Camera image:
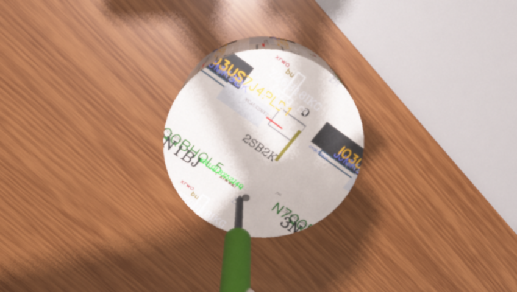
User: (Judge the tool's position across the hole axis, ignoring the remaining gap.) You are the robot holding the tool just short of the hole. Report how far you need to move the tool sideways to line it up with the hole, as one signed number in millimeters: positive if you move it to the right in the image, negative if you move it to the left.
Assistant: +3 mm
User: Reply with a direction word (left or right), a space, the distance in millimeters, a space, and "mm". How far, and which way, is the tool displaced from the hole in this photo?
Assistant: left 3 mm
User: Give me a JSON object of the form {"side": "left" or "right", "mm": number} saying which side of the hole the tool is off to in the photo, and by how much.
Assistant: {"side": "left", "mm": 3}
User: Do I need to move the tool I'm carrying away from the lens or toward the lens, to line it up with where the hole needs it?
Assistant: I need to move it away from the lens.
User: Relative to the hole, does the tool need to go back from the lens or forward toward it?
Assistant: Back from the lens, 2 mm.
